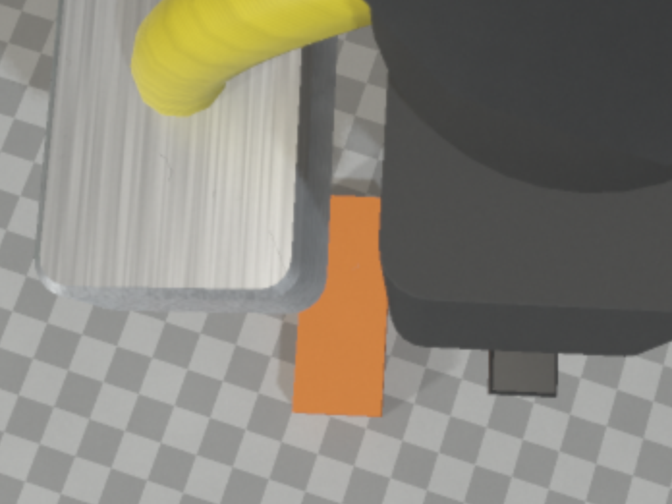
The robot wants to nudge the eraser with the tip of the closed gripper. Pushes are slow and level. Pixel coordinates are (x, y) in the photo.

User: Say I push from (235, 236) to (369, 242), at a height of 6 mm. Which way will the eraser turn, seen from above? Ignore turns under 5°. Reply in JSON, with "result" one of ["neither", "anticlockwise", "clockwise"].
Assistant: {"result": "clockwise"}
